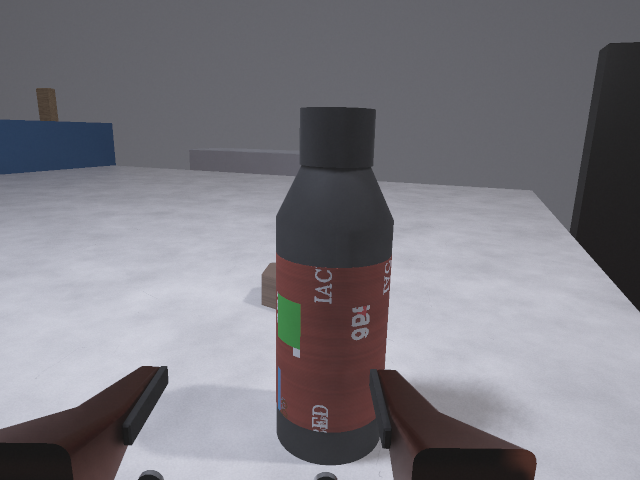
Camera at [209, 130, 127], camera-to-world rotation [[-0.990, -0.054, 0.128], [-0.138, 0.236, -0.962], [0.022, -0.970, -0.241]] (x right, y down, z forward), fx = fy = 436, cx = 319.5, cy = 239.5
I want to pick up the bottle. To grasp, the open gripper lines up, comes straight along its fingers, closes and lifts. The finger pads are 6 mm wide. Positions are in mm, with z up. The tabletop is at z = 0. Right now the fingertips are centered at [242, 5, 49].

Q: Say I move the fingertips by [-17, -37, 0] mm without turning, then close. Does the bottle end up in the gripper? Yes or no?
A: Yes

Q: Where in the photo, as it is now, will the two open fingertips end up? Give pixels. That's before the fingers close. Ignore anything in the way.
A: [251, 329] and [414, 331]

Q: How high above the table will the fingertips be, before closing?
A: 49 mm
